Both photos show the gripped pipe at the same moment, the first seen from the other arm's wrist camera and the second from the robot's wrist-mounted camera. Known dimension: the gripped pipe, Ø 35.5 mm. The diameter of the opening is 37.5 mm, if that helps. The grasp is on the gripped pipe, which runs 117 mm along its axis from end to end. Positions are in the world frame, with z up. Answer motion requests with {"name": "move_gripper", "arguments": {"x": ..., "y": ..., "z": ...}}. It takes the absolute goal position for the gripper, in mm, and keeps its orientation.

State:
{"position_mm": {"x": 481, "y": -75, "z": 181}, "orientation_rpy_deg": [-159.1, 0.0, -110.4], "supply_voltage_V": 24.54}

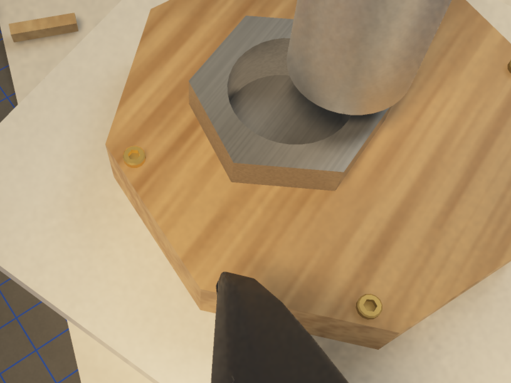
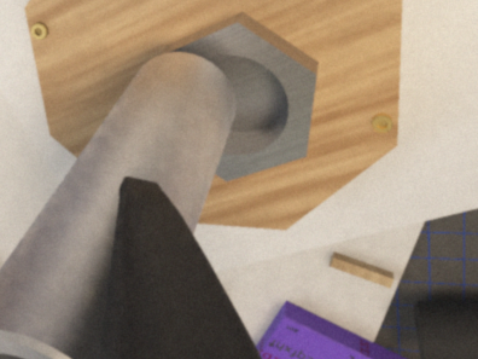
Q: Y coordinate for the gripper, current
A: -75 mm
